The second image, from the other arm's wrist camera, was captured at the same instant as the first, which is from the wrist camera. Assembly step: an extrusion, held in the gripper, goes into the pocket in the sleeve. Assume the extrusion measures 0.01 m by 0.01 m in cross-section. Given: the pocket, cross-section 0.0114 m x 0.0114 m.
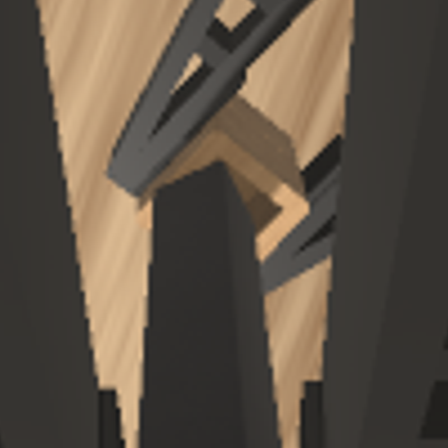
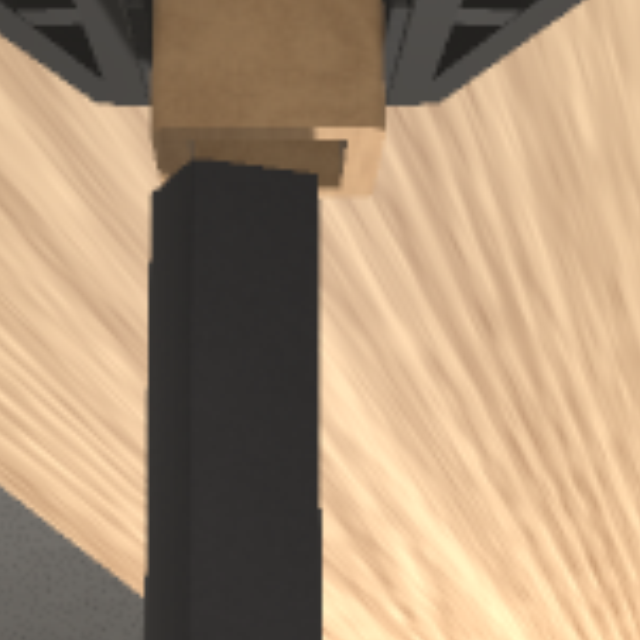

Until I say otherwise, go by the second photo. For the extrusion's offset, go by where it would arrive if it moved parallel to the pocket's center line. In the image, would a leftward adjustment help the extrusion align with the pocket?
No
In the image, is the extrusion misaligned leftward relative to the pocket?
Yes
